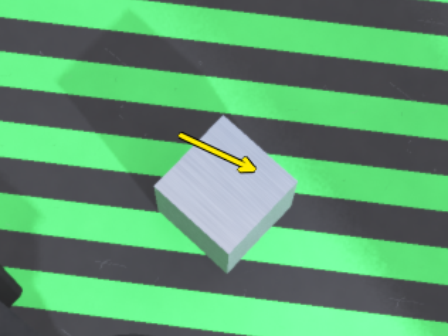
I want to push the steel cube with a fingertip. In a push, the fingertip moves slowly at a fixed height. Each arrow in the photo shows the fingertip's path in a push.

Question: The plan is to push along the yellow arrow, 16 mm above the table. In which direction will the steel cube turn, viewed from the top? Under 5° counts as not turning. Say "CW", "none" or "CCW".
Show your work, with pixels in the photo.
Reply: The push goes from (180, 135) to (252, 169).
In the photo, it goes mostly right.
The center of mass is at (225, 196). Projected to the push's height, it's at (224, 201).
The push's line passes above the center of mass.
Pushing right, above the center of mass, turns it clockwise.
Answer: CW
